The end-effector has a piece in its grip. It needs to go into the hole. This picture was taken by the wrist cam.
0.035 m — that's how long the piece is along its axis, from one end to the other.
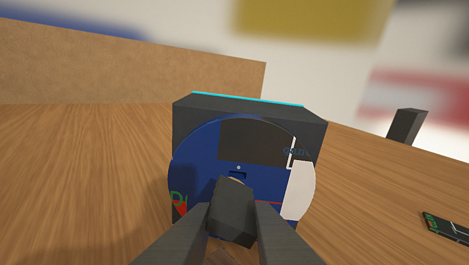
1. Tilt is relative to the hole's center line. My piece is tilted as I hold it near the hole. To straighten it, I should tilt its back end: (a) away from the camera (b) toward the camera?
a

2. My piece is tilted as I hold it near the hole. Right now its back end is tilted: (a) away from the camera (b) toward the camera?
b

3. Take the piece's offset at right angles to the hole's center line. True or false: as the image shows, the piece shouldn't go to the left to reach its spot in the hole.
True

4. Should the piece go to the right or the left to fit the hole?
It should go to the right.

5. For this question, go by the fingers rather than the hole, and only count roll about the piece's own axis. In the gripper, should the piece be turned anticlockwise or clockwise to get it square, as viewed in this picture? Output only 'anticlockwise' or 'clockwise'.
anticlockwise

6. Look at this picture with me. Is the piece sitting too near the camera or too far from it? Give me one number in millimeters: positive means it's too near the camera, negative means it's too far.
+5.2 mm

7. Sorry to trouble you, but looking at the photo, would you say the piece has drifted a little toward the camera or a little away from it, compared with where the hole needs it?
toward

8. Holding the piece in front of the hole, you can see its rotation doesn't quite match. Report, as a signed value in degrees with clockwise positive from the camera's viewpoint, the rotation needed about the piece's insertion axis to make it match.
-18 degrees

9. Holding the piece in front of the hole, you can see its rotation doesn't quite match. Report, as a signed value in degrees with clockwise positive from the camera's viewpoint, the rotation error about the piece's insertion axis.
+18 degrees

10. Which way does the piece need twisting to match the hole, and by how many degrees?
Counterclockwise, 18°
